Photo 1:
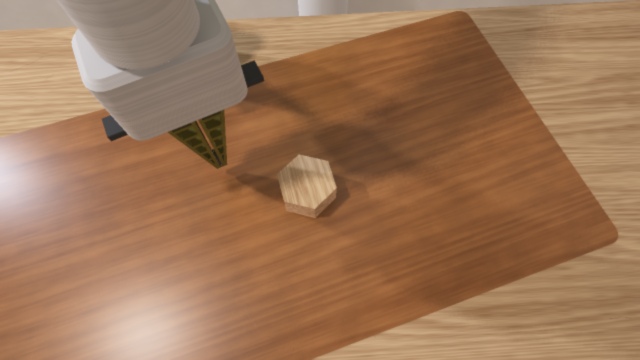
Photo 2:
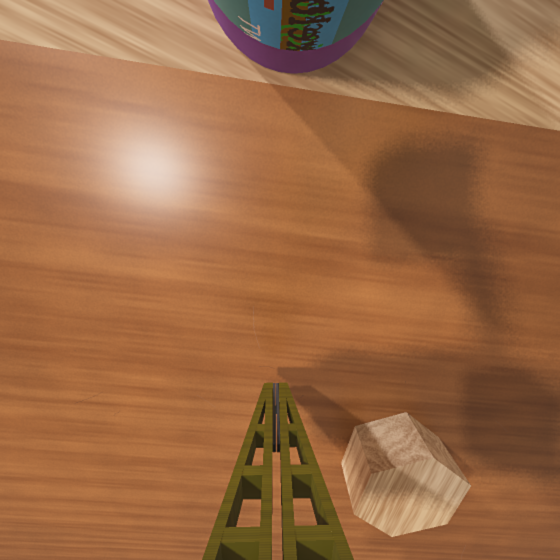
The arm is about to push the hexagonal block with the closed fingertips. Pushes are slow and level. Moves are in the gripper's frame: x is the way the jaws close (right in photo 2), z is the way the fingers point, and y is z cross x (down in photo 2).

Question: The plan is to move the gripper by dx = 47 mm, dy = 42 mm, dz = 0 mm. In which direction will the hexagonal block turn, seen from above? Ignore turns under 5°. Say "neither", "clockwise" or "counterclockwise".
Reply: neither
